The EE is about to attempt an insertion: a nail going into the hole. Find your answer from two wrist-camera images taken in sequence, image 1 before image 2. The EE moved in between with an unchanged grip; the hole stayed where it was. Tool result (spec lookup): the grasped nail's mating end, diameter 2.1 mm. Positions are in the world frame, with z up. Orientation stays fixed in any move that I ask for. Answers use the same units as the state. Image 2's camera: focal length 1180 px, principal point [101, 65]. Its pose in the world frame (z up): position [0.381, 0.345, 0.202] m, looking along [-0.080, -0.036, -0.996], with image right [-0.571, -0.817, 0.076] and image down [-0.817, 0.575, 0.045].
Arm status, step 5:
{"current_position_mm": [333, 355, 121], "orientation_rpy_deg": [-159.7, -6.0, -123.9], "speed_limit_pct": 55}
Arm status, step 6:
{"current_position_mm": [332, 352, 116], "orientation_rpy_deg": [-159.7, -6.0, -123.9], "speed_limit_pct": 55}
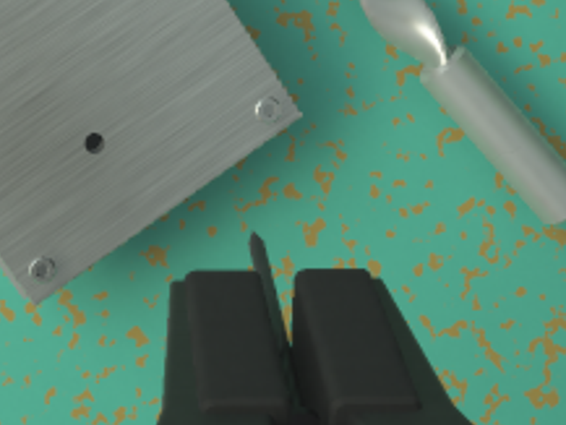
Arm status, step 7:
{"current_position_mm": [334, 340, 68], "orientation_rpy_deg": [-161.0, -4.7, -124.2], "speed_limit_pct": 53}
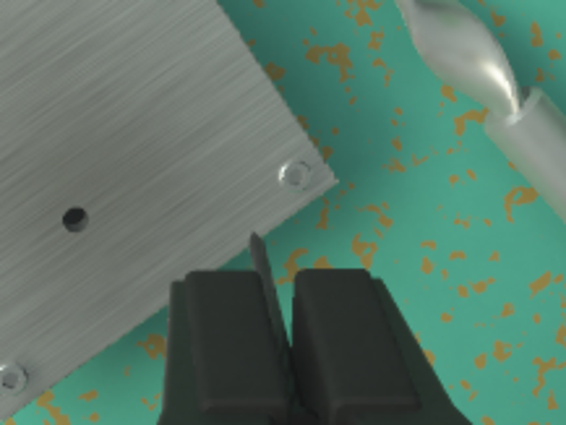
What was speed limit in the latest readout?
53%
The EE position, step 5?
[333, 355, 121]
